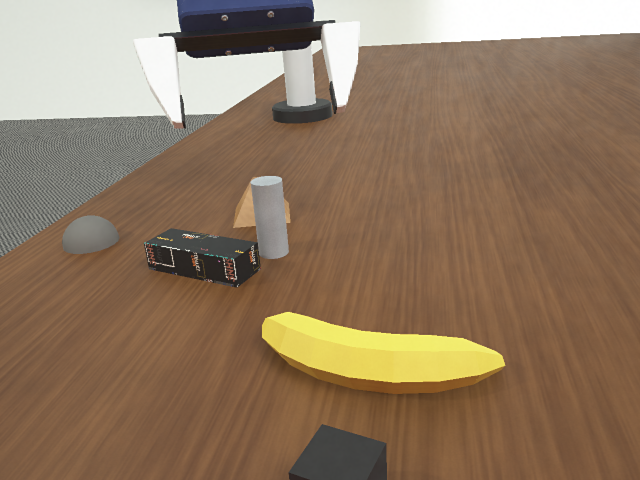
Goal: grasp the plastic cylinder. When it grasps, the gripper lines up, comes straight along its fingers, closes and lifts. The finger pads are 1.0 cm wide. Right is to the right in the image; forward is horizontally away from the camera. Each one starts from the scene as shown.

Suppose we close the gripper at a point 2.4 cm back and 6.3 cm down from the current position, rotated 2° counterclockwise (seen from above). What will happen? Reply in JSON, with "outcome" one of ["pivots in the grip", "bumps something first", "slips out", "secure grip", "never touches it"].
{"outcome": "secure grip"}

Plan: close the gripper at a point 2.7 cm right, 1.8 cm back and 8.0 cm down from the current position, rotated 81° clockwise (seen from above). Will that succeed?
No

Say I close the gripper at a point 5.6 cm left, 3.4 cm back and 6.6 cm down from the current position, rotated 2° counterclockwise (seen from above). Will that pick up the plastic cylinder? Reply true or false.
false

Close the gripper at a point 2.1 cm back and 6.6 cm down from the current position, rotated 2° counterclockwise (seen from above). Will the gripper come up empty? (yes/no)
no

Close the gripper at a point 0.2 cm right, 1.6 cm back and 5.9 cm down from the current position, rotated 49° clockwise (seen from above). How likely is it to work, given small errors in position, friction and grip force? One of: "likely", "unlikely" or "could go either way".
could go either way

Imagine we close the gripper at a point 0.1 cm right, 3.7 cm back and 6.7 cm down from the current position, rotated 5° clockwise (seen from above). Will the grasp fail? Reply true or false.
false

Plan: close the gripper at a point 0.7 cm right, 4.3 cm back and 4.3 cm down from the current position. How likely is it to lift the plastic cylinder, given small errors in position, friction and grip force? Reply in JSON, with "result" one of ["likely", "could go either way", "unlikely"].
{"result": "unlikely"}

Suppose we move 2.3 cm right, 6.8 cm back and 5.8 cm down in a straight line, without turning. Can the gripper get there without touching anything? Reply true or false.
true

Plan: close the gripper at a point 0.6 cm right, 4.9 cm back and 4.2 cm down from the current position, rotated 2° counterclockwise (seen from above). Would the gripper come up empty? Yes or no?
Yes

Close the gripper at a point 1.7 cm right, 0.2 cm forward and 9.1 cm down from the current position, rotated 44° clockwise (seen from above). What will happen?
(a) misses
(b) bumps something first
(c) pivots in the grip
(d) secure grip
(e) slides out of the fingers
b

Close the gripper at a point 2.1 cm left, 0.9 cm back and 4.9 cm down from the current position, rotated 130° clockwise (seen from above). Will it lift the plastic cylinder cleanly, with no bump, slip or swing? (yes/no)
no
